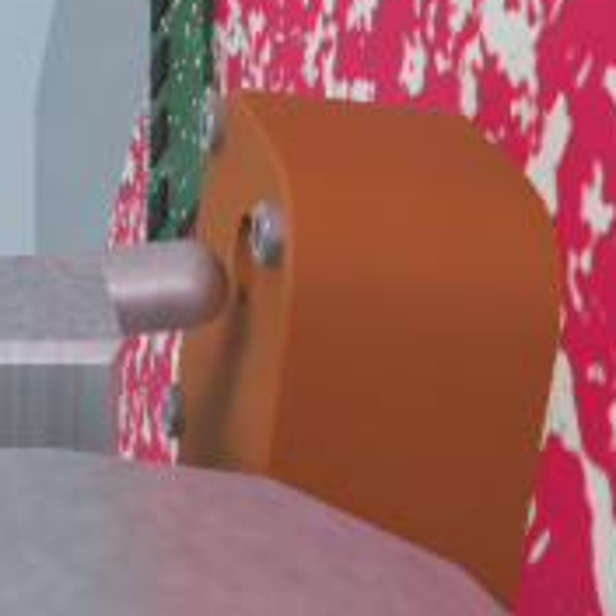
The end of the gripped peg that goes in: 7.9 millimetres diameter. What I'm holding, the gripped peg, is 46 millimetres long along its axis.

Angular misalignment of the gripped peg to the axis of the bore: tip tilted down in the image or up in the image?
Up

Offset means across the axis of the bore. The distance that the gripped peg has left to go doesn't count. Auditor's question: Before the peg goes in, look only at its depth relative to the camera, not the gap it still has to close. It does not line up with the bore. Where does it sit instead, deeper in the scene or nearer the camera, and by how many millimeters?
Nearer the camera, 3 mm

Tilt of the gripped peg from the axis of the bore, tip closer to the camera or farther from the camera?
Closer

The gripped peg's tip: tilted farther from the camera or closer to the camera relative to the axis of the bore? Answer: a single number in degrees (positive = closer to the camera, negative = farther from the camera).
+7

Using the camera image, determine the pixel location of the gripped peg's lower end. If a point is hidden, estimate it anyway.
(227, 279)

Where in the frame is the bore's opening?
(244, 257)

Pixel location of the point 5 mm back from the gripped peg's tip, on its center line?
(172, 285)

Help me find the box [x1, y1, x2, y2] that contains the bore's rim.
[234, 212, 255, 303]

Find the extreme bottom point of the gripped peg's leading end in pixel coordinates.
(230, 300)

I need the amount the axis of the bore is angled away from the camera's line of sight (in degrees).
77 degrees

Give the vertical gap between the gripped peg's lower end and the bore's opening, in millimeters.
2 mm

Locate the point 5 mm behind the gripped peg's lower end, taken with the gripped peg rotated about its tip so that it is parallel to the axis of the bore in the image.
(172, 273)

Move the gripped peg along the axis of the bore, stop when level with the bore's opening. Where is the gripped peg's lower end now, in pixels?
(249, 282)

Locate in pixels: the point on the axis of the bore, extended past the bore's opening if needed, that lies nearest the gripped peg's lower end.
(222, 255)
